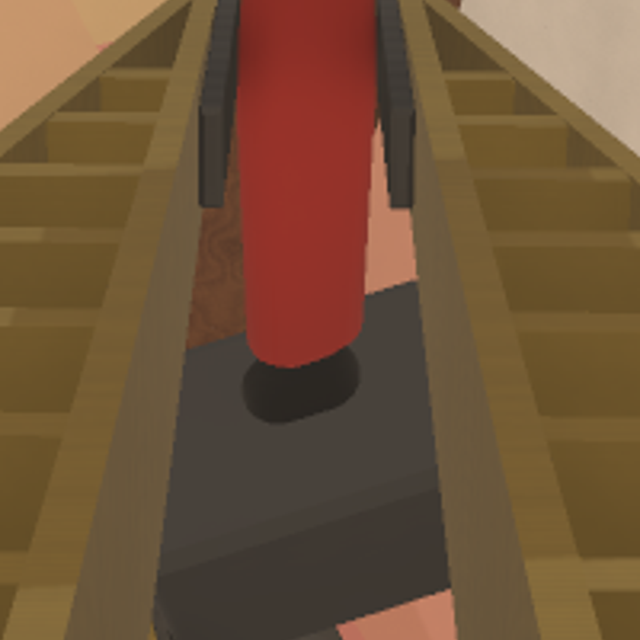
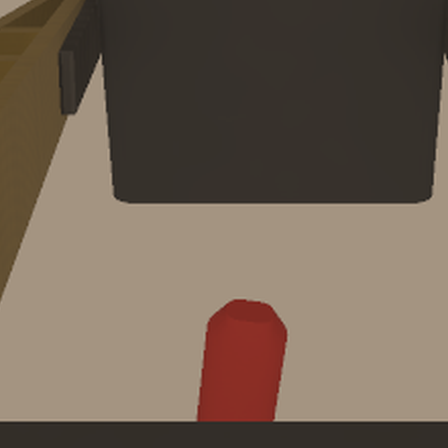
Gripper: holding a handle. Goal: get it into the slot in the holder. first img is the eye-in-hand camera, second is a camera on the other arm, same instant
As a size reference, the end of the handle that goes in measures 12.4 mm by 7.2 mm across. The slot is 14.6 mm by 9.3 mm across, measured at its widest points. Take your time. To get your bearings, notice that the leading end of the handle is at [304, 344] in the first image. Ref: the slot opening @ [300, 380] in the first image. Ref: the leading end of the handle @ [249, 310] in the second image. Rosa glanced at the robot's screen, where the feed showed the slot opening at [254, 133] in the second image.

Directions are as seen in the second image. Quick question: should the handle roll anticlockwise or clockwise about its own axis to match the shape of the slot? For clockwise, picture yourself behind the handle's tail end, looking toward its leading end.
clockwise

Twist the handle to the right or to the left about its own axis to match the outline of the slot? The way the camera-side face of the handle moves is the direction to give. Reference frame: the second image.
right
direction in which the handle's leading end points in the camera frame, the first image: [0.00, 0.62, 0.79]
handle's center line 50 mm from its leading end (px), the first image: [306, 71]
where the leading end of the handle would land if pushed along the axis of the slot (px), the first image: [327, 444]
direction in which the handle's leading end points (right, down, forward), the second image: [0.11, -0.87, -0.49]
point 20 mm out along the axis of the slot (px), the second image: [255, 236]
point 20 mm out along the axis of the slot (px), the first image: [282, 305]

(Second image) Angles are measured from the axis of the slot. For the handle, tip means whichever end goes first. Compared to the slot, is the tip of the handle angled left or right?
Right.

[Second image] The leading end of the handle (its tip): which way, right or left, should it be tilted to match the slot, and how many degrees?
Left, 6°
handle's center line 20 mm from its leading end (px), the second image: [237, 401]

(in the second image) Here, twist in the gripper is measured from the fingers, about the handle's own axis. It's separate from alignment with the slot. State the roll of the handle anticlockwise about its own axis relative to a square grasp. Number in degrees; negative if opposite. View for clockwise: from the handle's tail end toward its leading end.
21
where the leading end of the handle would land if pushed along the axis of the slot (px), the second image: [248, 171]

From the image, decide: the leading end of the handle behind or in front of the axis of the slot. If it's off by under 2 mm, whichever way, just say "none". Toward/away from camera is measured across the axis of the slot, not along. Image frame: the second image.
in front

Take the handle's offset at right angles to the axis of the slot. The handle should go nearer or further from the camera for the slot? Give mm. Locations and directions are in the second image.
Further, 9 mm.
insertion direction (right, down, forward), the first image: [0.10, 0.59, 0.80]
